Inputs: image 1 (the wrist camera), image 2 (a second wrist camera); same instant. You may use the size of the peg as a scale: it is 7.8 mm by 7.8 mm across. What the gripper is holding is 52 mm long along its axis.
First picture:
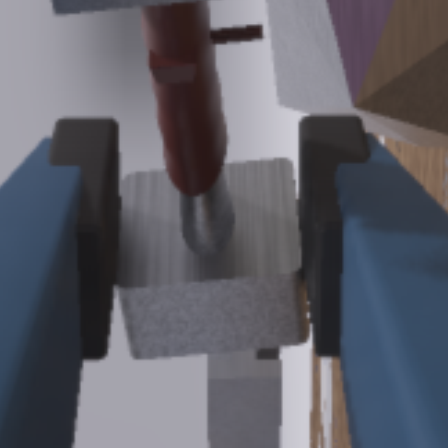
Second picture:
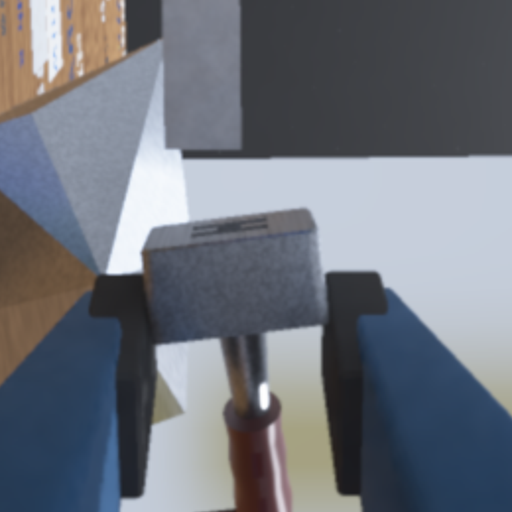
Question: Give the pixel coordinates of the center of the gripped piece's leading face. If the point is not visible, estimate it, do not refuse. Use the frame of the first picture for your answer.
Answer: [219, 292]
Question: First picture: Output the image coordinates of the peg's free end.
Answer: [243, 351]
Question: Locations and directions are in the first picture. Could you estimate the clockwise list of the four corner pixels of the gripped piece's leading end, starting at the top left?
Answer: [135, 243], [300, 227], [311, 346], [129, 363]
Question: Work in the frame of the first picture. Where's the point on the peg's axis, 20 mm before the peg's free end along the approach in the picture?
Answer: [244, 202]
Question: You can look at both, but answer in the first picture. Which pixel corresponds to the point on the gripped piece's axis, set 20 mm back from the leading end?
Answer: [194, 136]
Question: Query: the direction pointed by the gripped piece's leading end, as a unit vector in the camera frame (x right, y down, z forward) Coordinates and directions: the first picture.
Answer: [0.12, 0.84, 0.52]
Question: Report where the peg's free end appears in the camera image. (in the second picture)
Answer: [203, 146]
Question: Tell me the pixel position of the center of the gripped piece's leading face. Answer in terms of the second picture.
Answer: [229, 227]
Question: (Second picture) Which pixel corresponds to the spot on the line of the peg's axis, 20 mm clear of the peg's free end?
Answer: [205, 335]
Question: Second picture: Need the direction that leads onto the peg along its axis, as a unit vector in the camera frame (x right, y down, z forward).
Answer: [-0.01, -0.99, -0.10]
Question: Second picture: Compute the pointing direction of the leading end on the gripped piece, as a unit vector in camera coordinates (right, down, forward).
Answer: [-0.12, -0.99, -0.10]
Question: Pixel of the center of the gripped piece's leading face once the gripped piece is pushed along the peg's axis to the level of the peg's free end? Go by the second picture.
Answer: [228, 146]
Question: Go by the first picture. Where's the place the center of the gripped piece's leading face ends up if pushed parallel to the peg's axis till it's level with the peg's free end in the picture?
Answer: [219, 352]
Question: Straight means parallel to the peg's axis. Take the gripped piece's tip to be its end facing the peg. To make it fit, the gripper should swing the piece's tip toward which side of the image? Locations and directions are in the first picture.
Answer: Left
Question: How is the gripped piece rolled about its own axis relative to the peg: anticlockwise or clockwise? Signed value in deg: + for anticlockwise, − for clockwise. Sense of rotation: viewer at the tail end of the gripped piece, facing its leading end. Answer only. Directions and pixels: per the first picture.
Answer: 0
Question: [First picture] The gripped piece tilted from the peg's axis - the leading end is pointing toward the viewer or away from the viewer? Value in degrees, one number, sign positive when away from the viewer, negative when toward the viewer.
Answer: 0
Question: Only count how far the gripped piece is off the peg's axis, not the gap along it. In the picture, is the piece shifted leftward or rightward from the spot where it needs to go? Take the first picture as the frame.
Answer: It's shifted leftward.
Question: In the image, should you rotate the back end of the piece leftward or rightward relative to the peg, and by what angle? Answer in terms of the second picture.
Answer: Leftward, 6°
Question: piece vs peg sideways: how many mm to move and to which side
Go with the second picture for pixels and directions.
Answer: 2.6 mm, left
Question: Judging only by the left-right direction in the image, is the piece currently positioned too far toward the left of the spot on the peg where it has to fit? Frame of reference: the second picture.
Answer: No
